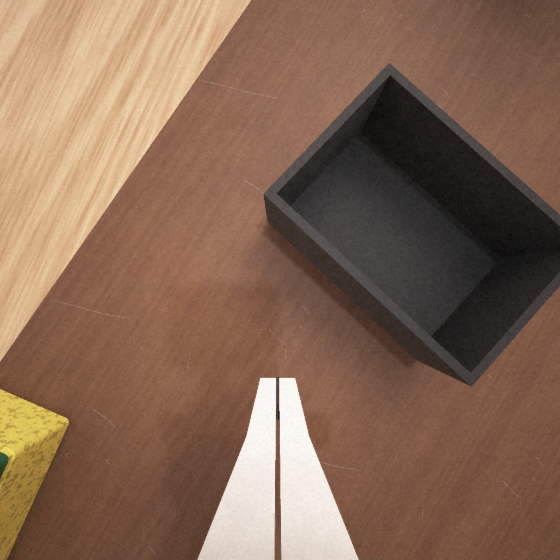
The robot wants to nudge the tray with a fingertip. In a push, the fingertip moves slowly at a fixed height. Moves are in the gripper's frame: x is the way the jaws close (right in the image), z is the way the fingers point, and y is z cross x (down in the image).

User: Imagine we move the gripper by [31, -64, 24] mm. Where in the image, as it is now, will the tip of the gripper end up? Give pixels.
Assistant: [348, 226]

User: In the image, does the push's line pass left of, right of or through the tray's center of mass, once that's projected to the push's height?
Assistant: Left of it

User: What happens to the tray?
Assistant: It slides, and turns clockwise by about 15° (seen from above).

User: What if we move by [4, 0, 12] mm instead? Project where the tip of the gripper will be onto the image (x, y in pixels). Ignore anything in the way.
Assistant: [287, 367]

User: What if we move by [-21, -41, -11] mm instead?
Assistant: [216, 306]

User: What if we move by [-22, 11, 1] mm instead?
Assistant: [228, 404]

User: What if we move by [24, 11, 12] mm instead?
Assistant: [326, 385]

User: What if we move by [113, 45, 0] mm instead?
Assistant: [509, 460]

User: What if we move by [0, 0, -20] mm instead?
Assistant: [277, 421]

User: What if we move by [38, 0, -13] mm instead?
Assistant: [377, 407]
